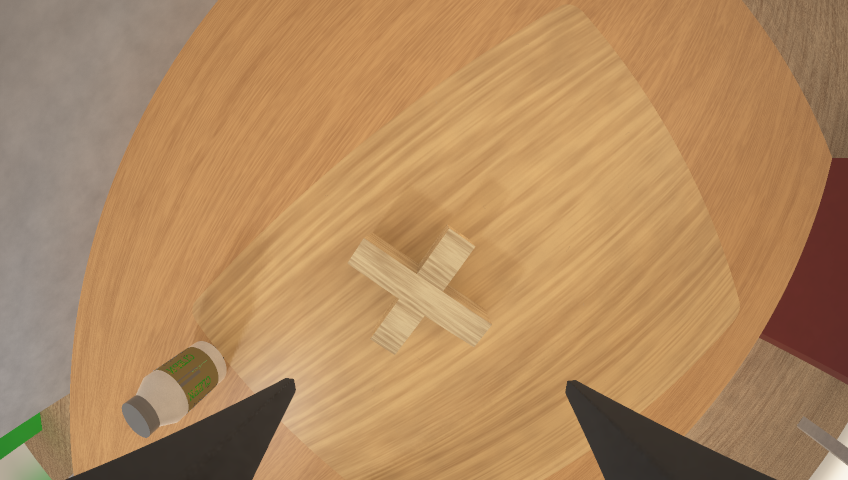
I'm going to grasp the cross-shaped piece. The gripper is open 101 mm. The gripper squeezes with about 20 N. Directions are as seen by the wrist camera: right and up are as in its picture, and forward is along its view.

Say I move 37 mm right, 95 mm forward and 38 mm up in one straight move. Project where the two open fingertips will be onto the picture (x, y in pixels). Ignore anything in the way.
[406, 265] and [564, 264]

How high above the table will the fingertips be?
38 mm

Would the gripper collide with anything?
No.
